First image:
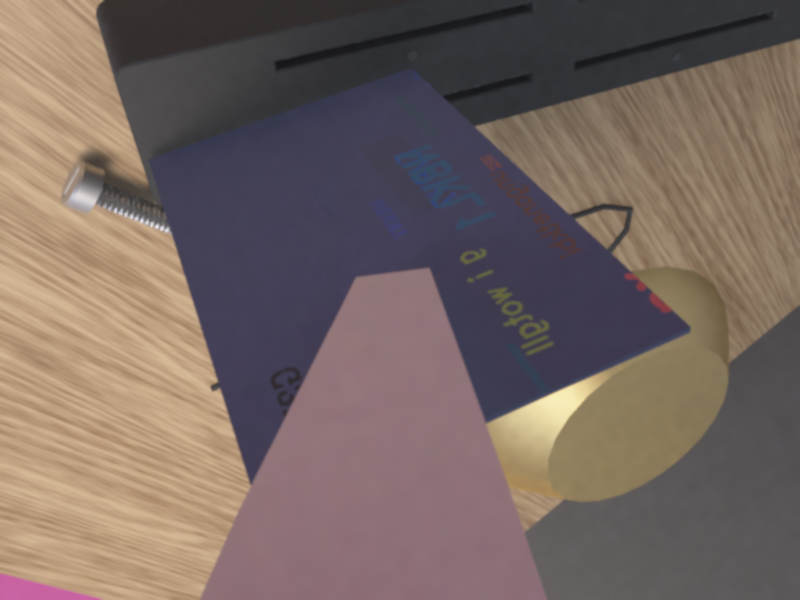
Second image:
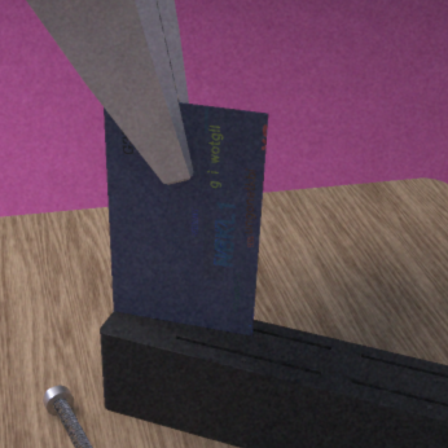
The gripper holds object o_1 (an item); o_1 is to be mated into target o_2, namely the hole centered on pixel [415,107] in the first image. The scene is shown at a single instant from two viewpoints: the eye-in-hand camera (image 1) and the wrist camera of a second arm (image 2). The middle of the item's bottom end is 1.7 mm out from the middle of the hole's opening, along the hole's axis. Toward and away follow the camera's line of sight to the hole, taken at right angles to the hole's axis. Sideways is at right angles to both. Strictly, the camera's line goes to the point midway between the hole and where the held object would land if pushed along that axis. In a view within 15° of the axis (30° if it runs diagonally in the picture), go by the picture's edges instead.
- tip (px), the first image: x=284, y=113
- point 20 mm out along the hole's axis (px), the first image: x=456, y=148
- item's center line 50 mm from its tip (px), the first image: x=375, y=251
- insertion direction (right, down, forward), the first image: [-0.38, -0.58, 0.73]
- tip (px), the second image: x=181, y=322
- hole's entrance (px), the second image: x=247, y=354
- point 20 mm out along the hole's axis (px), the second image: x=250, y=309
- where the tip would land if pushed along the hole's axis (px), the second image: x=181, y=326
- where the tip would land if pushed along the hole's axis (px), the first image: x=282, y=110
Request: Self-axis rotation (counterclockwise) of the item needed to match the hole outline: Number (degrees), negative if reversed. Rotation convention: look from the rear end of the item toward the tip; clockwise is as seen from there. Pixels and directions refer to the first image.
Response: -6
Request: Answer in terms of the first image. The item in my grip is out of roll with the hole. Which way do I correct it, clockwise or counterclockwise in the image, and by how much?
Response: Clockwise, by 6°.
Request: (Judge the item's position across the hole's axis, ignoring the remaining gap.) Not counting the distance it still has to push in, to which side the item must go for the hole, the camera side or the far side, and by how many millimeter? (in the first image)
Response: To the far side, 19.5 mm.
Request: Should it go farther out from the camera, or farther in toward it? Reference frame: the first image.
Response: Farther out from the camera, 19.5 mm.
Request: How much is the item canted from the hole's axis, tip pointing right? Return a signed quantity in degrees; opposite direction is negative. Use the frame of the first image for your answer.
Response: 0
